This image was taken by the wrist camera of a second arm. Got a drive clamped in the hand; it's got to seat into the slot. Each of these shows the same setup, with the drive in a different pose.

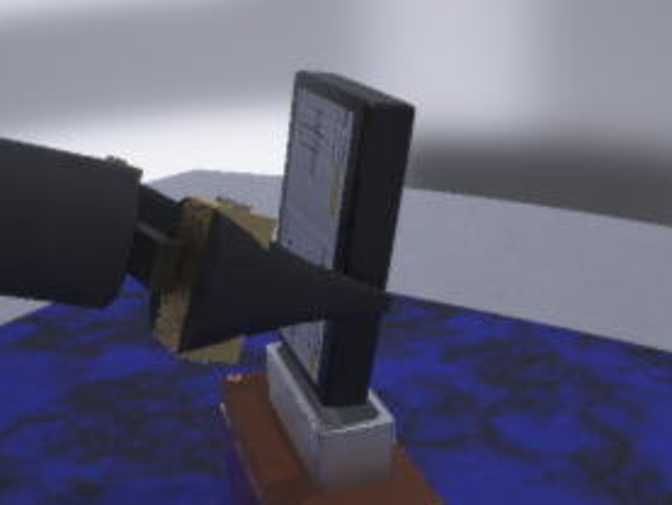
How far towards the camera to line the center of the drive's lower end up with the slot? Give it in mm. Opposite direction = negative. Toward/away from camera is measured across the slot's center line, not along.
3

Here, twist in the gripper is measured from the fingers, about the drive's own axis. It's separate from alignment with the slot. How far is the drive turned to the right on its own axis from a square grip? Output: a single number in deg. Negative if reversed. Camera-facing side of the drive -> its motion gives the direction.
-11

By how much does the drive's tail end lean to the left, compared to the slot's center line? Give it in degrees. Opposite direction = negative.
-9

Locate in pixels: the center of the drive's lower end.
x=312, y=360

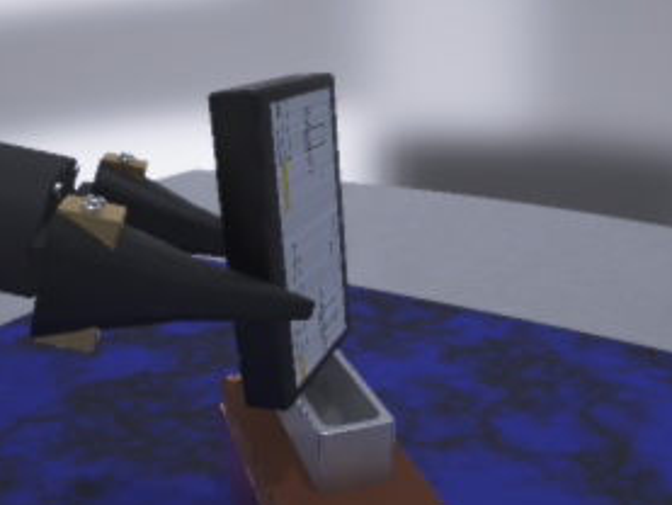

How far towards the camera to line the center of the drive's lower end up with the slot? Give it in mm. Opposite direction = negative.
-4

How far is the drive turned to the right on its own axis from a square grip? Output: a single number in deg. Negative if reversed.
-28

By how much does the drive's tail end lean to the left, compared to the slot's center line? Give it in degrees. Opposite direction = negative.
2

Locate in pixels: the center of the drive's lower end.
x=302, y=366

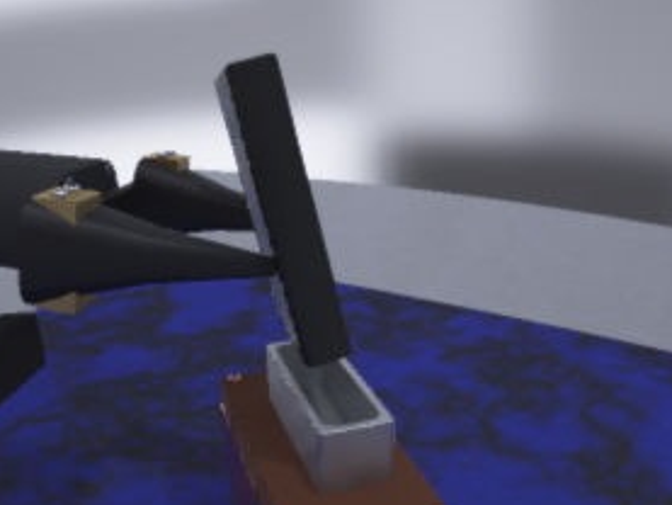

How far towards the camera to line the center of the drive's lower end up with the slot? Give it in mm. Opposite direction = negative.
7

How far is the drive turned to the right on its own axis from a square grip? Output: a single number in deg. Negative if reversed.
21

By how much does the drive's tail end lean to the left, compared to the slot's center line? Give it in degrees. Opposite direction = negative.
12

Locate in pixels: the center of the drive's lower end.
x=312, y=336
